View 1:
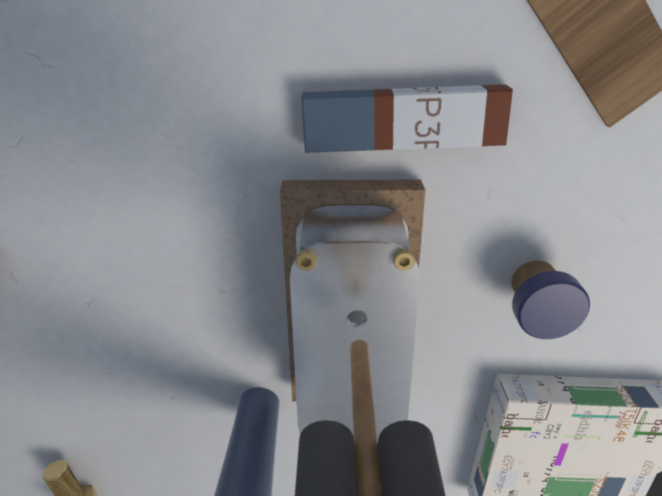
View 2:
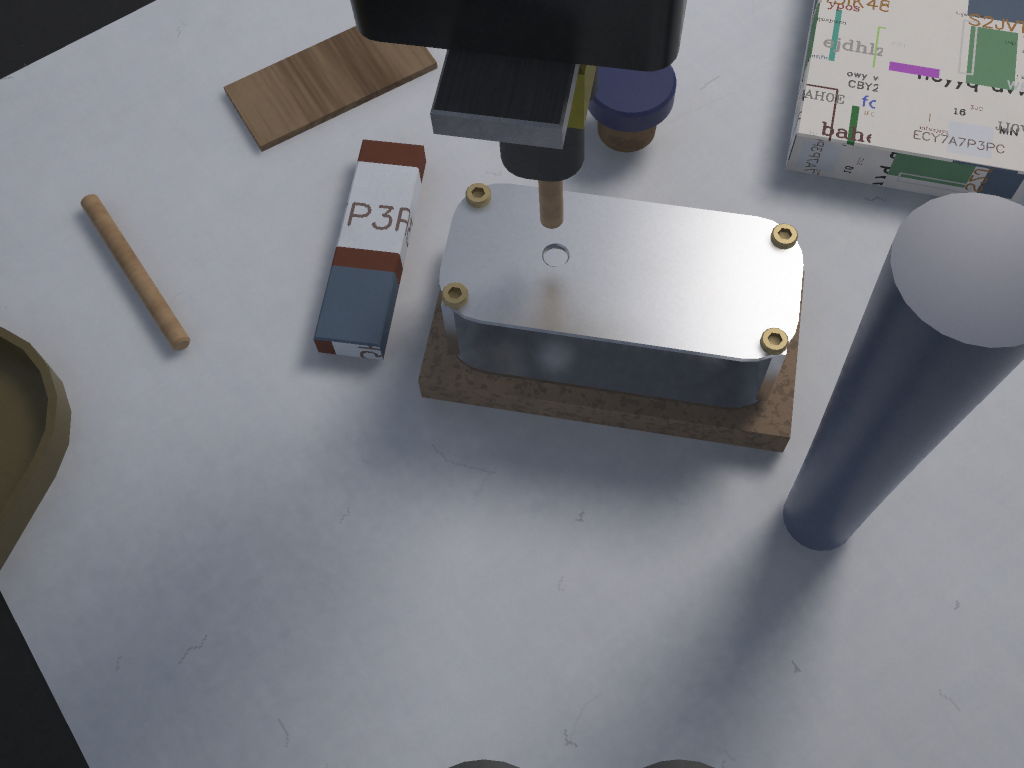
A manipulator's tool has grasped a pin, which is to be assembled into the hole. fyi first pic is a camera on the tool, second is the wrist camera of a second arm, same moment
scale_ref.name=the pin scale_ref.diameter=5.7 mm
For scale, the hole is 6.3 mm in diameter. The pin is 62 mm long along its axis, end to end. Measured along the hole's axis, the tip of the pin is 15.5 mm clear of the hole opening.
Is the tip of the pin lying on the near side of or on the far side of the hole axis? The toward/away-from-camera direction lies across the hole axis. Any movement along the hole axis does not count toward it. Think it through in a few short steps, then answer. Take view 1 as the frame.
View 1: tip at (359, 345), hole at (356, 318)
View 2: tip at (551, 220), hole at (555, 255)
Let g be the gap along the axis, d the offset away from view 1's camera, and s the offset to the right in view 1
s ≈ 0.2 mm
In view 1 it looks 8.3 mm out along the axis: 0.59 g + 0.81 d = 8.3
In view 2 it looks -1.0 mm across the axis (right is positive): 1.0 d + 0.09 s = -1.0
Solving: g = 15.5 mm, d = -1.0 mm
Answer: Near side
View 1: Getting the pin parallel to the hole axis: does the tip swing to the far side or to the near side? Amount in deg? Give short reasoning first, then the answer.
If it were straight, the pin would be seen about 39° from end-on
It's seen about 38° from end-on
Its back end leans 39 - 38 = 1° to the near side, so its tip points to the far side
Answer: Near side, 1 degree
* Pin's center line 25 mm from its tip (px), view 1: (362, 404)
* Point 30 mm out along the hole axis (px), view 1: (360, 381)
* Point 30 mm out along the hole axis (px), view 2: (556, 186)
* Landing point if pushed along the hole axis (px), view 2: (551, 254)
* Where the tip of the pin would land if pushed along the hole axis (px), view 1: (357, 316)
